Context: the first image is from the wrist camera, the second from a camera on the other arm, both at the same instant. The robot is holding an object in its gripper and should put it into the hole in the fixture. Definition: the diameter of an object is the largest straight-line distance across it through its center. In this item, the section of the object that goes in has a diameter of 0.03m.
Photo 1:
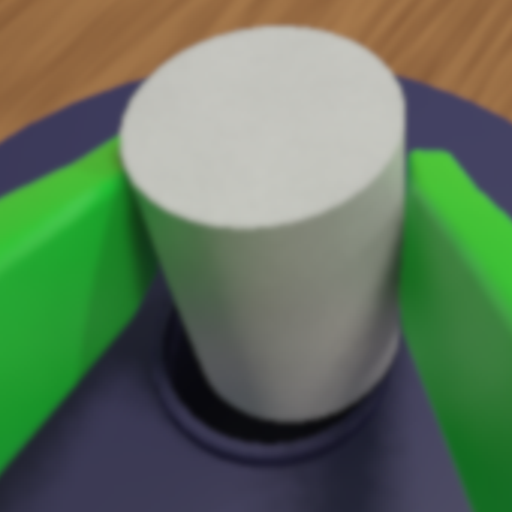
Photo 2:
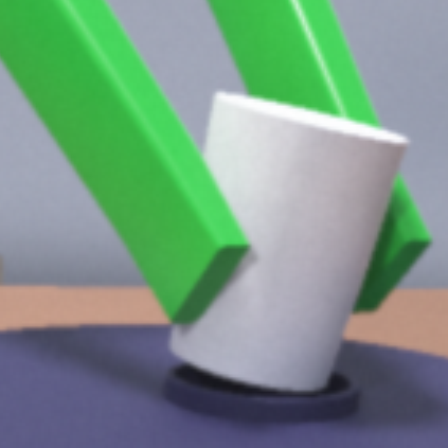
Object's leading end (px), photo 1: (300, 331)
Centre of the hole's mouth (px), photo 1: (275, 339)
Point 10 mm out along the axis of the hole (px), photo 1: (275, 303)
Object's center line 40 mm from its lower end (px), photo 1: (266, 128)
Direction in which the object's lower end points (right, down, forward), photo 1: [-0.01, 0.74, 0.67]
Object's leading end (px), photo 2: (247, 364)
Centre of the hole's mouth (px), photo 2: (262, 377)
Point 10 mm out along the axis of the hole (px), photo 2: (267, 319)
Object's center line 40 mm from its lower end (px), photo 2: (308, 127)
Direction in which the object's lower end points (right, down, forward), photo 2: [-0.22, 0.92, 0.31]
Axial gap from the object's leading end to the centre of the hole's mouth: 2.5 mm
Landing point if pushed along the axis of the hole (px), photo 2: (246, 378)
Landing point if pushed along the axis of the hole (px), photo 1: (299, 340)
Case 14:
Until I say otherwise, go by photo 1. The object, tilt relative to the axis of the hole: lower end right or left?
Right
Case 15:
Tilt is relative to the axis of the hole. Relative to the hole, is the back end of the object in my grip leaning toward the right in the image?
No
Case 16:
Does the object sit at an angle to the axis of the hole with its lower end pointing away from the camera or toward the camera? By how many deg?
Toward, 7 deg
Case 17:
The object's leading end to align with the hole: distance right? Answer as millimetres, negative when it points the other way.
-3.4
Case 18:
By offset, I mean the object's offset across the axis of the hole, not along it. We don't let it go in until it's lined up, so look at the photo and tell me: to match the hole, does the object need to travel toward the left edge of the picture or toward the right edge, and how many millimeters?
Toward the left edge, 3.4 mm
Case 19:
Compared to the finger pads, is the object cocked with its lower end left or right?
Right
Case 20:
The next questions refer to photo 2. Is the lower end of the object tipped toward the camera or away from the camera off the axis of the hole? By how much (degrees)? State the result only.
Away, 1 deg
